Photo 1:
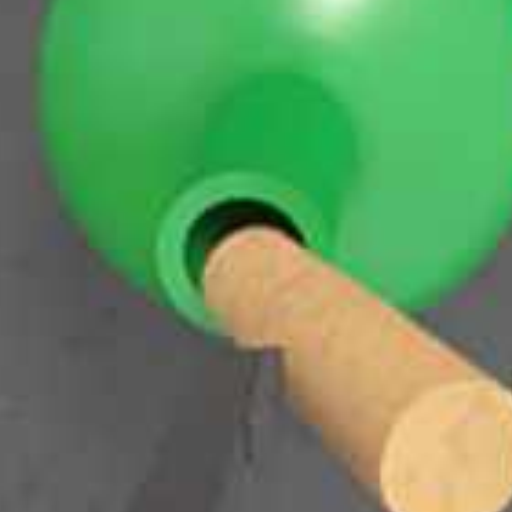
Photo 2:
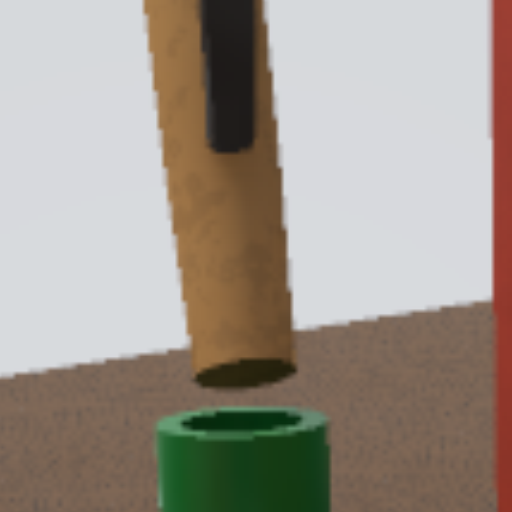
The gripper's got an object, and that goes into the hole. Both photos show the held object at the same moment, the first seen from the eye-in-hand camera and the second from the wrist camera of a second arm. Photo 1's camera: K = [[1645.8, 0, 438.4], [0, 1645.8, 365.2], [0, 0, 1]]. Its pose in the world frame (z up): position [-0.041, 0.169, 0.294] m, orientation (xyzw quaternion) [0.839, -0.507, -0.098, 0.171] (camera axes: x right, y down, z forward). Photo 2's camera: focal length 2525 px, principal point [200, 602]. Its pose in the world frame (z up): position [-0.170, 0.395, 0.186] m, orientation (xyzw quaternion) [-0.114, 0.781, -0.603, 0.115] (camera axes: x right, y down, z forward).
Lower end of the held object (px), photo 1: [253, 280]
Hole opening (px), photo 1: [245, 257]
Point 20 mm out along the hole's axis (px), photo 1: [222, 332]
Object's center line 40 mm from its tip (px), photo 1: [441, 444]
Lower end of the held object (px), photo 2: [245, 374]
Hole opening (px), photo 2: [241, 421]
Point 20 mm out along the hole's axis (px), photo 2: [233, 218]
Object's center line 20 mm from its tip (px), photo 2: [224, 184]
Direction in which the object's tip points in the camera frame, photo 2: [0.10, 0.98, -0.20]
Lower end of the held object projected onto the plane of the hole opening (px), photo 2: [247, 418]
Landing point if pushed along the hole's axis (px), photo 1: [258, 264]
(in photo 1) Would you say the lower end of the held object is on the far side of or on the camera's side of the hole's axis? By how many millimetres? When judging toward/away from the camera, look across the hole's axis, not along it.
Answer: Far side, 0.4 mm
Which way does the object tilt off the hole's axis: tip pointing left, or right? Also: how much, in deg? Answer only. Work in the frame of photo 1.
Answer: Left, 25 degrees
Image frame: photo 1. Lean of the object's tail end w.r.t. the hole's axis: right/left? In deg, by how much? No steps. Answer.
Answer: Right, 25 degrees
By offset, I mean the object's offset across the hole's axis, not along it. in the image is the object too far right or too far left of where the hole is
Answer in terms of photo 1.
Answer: too far right
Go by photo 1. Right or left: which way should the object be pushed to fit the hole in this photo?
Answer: It should be pushed to the left.
